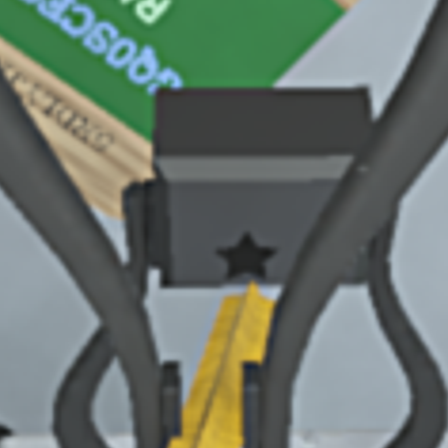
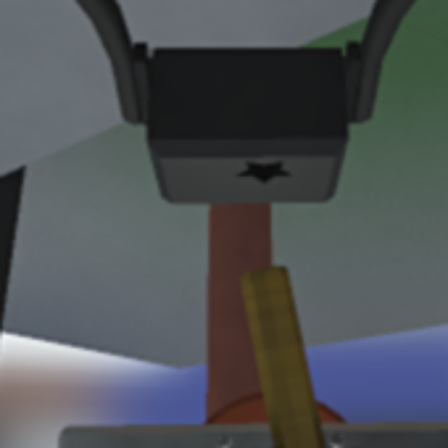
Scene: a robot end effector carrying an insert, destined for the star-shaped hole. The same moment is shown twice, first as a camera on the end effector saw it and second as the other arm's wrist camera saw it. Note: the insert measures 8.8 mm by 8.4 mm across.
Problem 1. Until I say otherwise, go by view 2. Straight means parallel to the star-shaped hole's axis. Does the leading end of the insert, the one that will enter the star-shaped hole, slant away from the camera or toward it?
toward

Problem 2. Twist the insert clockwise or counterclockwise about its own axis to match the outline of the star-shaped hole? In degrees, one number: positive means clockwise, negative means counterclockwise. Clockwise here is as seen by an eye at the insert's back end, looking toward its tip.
0.0

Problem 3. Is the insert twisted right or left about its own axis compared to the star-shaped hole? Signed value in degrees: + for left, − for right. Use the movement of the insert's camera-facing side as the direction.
0.0

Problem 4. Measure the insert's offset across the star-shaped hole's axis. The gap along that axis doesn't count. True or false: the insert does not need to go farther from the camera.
True

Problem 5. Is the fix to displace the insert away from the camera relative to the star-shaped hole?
No

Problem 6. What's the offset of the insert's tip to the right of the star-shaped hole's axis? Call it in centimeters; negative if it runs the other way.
-0.05

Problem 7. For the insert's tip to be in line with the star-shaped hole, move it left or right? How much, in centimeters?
0.05 cm right

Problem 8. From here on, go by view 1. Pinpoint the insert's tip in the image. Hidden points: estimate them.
(252, 305)

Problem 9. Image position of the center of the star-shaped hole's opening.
(246, 258)

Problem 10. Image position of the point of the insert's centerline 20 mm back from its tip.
(230, 376)

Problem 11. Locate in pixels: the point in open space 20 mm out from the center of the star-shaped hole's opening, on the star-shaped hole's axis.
(250, 343)

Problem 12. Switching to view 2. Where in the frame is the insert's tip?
(263, 268)

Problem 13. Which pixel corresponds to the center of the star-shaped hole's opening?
(264, 171)

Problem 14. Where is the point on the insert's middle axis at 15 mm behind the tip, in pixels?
(281, 354)

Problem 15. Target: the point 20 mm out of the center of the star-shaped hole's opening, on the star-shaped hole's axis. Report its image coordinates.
(266, 278)

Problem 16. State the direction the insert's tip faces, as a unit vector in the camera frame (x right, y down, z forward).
[-0.20, -0.95, 0.24]

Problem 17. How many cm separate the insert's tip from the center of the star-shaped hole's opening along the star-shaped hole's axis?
1.67 cm

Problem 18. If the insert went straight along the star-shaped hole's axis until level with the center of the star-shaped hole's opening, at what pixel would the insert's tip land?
(262, 182)

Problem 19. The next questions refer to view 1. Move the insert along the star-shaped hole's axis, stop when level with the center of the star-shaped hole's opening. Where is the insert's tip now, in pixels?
(248, 234)

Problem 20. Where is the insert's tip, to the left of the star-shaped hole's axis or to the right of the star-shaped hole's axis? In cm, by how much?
0.06 cm right
